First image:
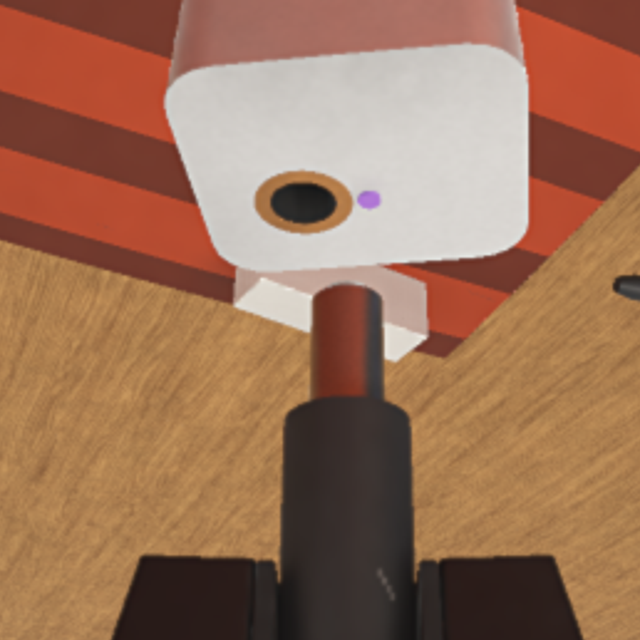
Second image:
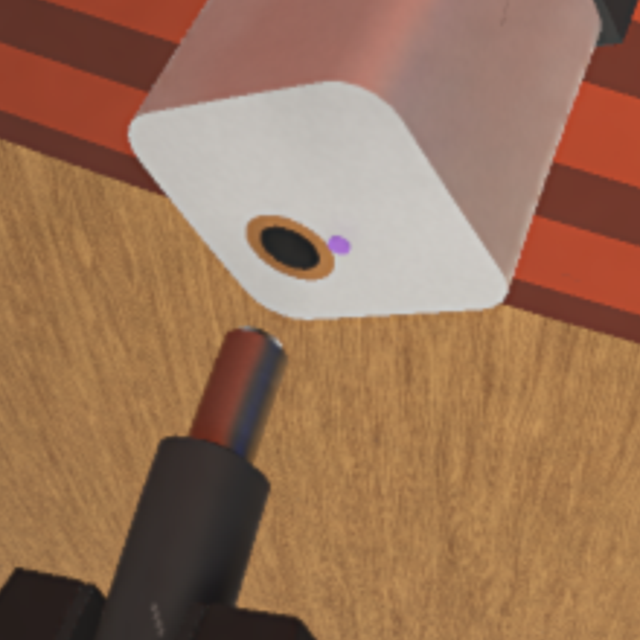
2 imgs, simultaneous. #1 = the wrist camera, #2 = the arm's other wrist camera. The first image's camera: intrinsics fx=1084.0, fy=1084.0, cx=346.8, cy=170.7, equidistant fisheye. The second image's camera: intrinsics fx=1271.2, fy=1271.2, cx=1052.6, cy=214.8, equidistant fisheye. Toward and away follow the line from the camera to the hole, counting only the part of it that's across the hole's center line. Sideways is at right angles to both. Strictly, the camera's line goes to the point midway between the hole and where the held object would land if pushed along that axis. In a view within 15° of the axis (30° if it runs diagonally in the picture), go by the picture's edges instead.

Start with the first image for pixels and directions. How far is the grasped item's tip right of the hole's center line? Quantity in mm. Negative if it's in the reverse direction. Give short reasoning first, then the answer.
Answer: Leading end at x=347, y=294, hole at x=303, y=203
Gap along the axis ≈ 11.6 mm
Pushed straight in, it lands at x=348, y=179
Its miss has a component of 44.2 px right
Scale that way ≈ 11.84 px/mm
Offset = 44.2 / 11.84 = 3.7 mm
So: 3.7
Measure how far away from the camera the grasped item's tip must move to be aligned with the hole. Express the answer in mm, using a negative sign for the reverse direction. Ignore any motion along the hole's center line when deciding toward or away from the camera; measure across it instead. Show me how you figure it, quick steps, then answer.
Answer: The first image: leading end at x=347, y=294, hole at x=303, y=203
The second image: leading end at x=259, y=340, hole at x=289, y=248
Let g be the gap along the axis, d the offset away from the first image's camera, and s the offset to the right in the first image
s ≈ 3.7 mm
In the first image it looks 6.9 mm out along the axis: 0.77 g + 0.63 d - 0.02 s = 6.9
In the second image it looks 0.8 mm across the axis (right is positive): 0.64 d + 0.77 s = 0.8
Solving: g = 11.7 mm, d = -3.2 mm
So: 3.2
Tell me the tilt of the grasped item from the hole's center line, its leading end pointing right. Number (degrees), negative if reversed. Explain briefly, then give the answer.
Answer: Leading end at x=347, y=294
20 mm back along its center line: x=347, y=542
If it were straight, that would be at x=345, y=538
The difference has a component of 2.5 px right
At about 14.91 px/mm, that's 2.5 / 14.91 = 0.2 mm
Its rear end leans asin(0.2 / 20) = 1° that way, so its leading end points left
So: -1
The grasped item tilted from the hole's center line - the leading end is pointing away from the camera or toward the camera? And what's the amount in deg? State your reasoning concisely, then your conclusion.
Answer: If it were straight, the grasped item would be seen about 55° from end-on
It's seen about 58° from end-on
Its rear end leans 58 - 55 = 3° away from the camera, so its leading end points toward the camera
So: toward, 3°
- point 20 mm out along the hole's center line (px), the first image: x=295, y=409
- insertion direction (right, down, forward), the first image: [0.01, -0.75, 0.66]
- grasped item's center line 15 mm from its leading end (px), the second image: x=197, y=517
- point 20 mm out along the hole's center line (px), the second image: x=204, y=452
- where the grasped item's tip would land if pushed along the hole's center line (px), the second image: x=310, y=223
